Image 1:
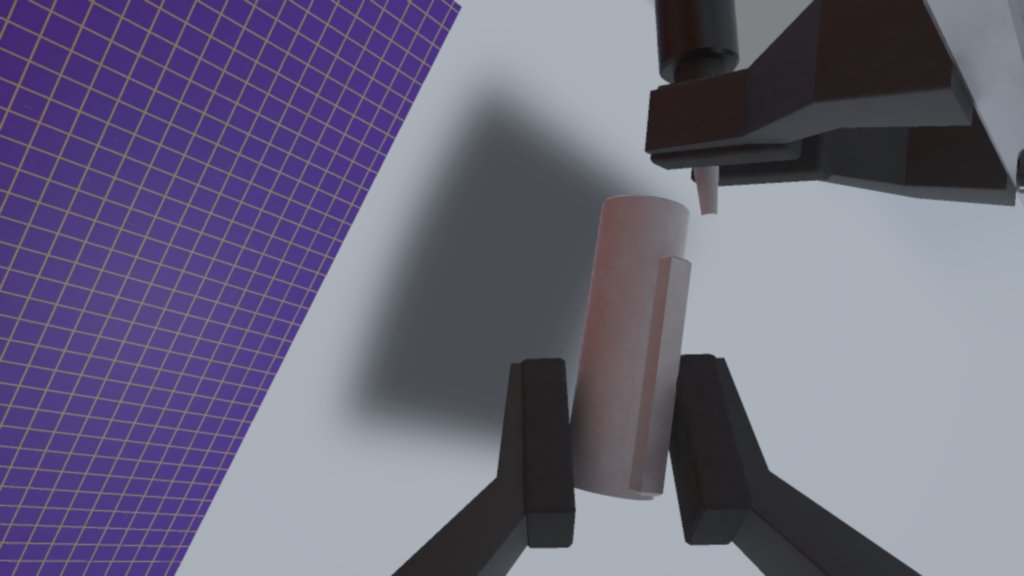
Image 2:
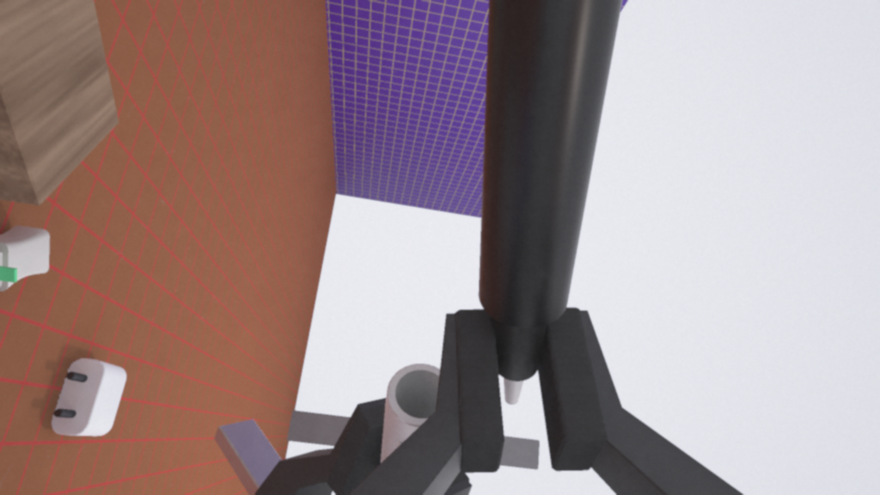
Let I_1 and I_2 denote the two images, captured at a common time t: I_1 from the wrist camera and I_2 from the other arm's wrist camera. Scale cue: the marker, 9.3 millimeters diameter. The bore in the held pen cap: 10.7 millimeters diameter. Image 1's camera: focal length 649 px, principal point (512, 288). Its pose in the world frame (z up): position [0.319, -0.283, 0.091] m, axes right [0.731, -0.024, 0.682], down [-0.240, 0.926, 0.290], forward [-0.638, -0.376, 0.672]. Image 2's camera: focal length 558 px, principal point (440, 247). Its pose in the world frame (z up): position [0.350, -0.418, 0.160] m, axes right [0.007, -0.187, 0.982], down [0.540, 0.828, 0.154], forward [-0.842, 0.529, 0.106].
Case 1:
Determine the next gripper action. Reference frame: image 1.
Tilt the held pen cap's tail end 10.4 deg right and 3.0 deg away from the camera, pivoting on its leading end. Shift the held pen cap 10.3 mm right and 14.5 mm away from the camera. Then push it straight on.
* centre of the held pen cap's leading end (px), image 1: (645, 208)
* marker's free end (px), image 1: (709, 215)
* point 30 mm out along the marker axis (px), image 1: (722, 385)
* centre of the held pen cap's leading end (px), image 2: (421, 393)
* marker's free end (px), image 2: (511, 398)
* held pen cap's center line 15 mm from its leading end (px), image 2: (415, 426)
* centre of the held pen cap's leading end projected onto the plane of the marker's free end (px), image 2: (421, 389)
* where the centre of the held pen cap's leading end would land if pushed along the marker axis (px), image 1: (645, 199)
